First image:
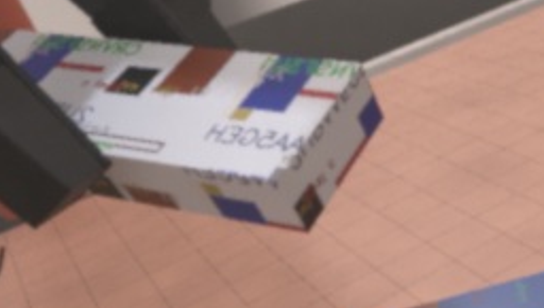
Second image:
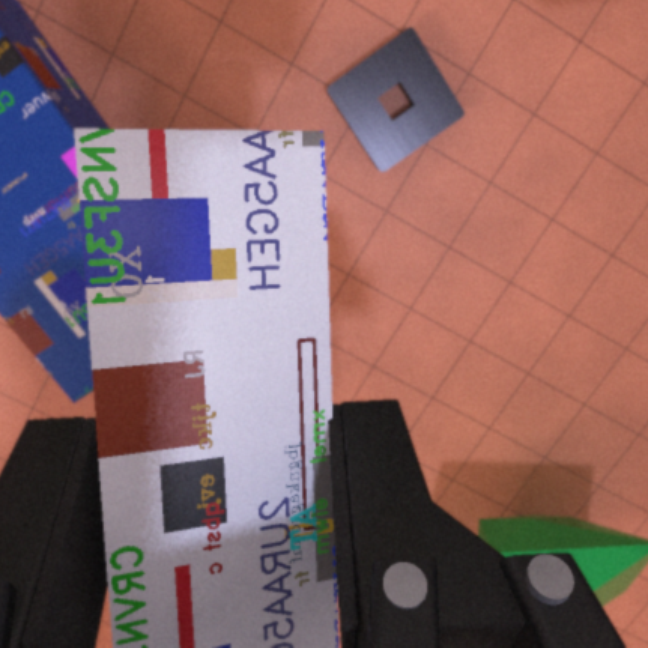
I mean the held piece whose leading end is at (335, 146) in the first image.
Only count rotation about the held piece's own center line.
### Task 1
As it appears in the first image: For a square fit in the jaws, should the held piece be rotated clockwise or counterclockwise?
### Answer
Clockwise

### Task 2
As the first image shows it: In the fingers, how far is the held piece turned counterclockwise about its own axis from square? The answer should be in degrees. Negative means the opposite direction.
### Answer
16.4

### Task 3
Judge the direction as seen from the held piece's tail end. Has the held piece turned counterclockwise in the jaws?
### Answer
No

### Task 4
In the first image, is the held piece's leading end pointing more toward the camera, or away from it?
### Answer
Toward

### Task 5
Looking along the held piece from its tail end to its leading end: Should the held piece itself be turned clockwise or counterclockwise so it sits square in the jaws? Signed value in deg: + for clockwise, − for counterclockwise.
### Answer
-16.4
